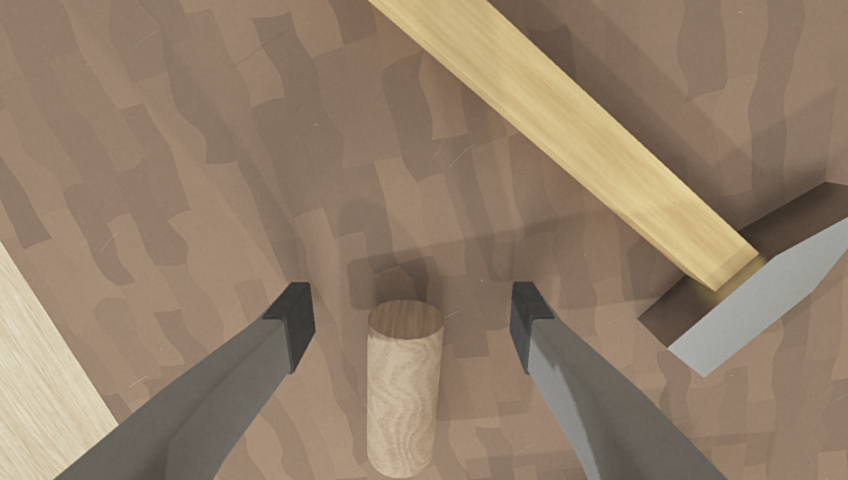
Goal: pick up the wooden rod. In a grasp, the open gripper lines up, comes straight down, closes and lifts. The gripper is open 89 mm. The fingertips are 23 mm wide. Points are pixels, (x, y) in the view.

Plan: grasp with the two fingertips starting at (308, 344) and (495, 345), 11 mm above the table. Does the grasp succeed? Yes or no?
Yes
